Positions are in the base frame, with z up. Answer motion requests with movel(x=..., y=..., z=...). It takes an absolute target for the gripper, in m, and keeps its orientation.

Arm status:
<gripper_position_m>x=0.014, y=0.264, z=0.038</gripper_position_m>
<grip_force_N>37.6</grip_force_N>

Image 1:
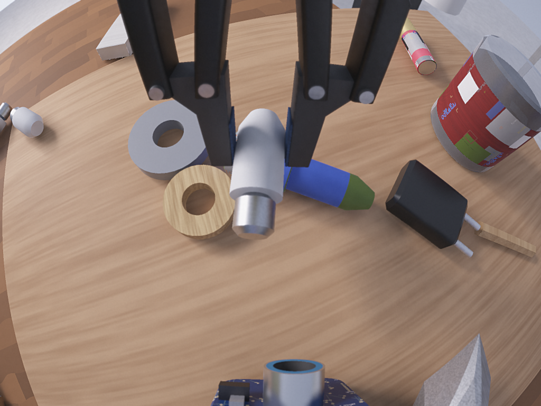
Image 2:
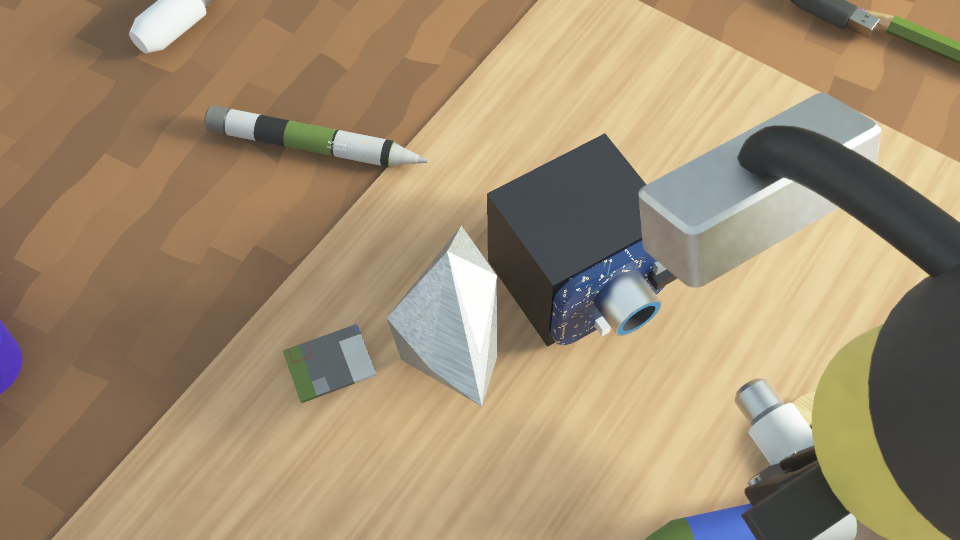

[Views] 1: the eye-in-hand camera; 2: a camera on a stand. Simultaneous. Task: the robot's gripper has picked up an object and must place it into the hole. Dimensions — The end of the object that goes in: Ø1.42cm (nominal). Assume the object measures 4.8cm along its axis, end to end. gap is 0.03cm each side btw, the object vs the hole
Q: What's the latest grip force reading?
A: 37.6 N
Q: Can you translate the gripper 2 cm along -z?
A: movel(x=0.014, y=0.264, z=0.018)
